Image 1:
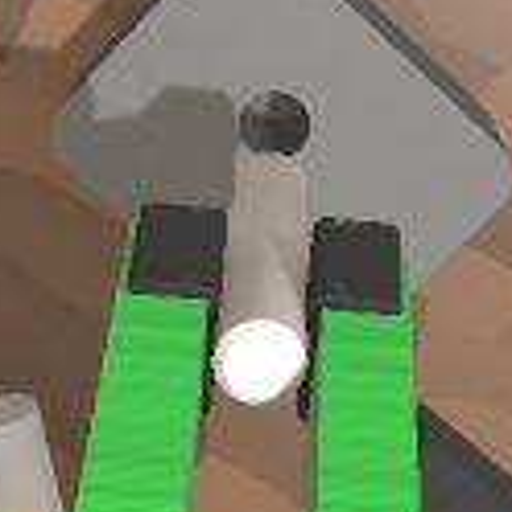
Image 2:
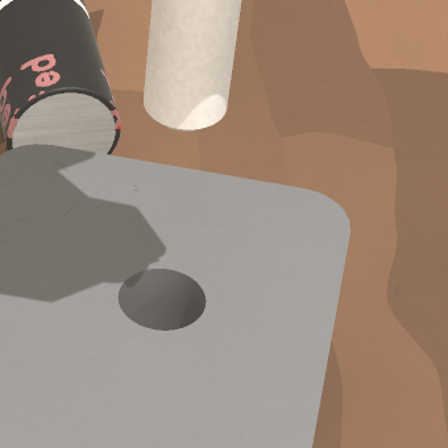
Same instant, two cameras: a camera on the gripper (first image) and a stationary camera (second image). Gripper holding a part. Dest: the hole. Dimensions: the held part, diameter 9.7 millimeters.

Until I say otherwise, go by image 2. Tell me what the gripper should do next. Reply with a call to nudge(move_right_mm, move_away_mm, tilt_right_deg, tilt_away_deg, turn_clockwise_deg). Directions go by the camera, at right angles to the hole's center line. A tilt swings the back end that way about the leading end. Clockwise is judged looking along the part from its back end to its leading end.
nudge(-0.2, -0.2, 0, 0, 0)
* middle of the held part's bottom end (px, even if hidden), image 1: [270, 182]
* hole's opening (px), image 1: [274, 125]
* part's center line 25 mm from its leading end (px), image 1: [267, 244]
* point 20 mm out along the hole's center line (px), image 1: [272, 162]
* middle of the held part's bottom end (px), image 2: [184, 110]
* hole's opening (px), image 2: [162, 299]
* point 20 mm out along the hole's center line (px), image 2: [175, 180]
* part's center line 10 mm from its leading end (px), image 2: [192, 38]
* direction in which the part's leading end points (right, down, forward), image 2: [-0.03, 0.64, 0.77]
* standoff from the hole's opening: 30.3 mm
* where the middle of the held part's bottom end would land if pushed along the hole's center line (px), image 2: [163, 298]
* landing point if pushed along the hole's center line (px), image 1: [274, 123]
